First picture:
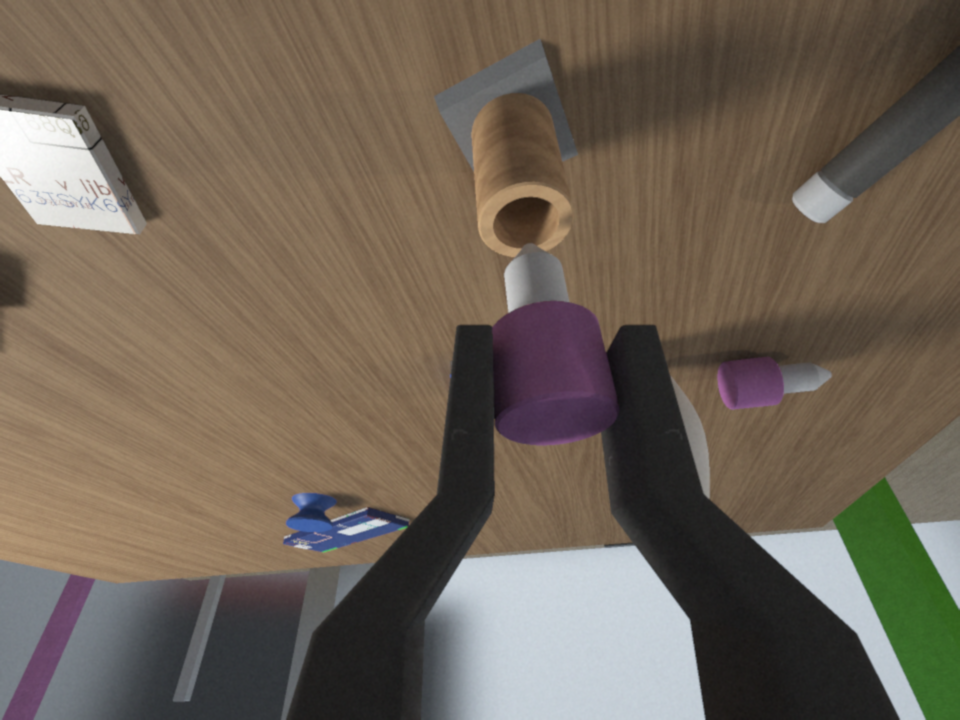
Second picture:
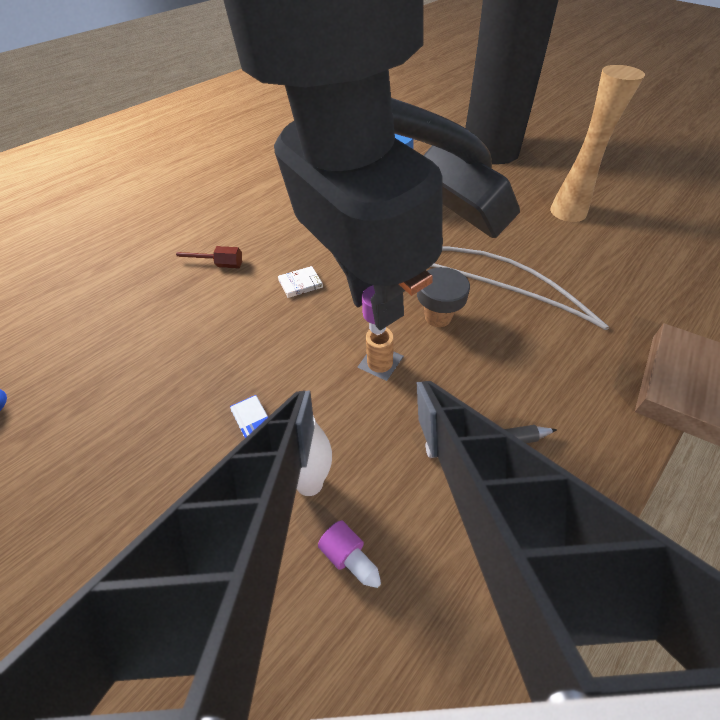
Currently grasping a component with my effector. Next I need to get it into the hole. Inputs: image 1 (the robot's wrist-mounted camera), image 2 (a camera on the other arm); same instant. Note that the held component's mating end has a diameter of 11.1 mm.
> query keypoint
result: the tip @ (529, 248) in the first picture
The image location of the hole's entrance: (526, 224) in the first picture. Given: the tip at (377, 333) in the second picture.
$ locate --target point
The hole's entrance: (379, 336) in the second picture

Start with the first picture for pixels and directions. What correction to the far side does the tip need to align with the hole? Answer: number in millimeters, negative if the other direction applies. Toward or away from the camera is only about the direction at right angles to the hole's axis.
-1.8

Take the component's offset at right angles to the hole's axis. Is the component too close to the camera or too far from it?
Too far

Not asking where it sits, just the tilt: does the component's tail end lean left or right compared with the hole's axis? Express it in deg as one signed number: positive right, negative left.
0.2
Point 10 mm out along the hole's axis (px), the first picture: (531, 260)
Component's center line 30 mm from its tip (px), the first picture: (549, 378)
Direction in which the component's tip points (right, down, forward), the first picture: [-0.06, -0.85, 0.53]
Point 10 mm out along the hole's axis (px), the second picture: (379, 327)
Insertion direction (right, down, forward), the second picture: [0.04, 0.58, 0.81]
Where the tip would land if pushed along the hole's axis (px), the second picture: (377, 338)
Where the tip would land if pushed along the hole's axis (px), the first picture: (526, 231)
